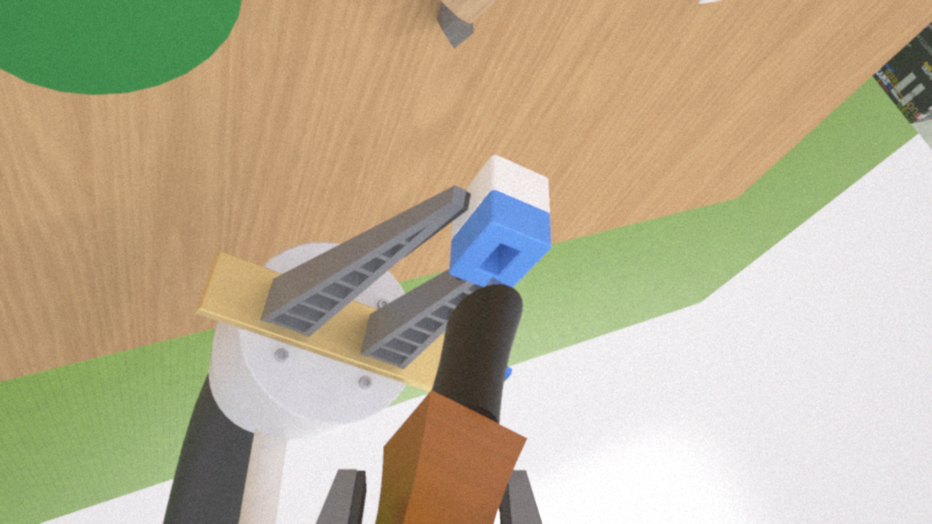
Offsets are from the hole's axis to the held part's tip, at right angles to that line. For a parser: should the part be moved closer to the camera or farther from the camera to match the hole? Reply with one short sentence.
It should be moved closer to the camera.
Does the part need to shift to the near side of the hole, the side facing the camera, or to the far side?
near
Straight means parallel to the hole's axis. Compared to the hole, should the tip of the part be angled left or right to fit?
Left.
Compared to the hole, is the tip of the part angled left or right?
Right.
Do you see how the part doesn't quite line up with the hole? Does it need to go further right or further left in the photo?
It needs to go further right.
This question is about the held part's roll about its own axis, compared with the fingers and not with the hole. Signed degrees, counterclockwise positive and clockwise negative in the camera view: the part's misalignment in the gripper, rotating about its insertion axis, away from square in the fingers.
-26.9°
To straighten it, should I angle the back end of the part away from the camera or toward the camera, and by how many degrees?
Away from the camera, 9.1 degrees
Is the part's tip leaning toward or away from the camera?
It's leaning away from the camera.
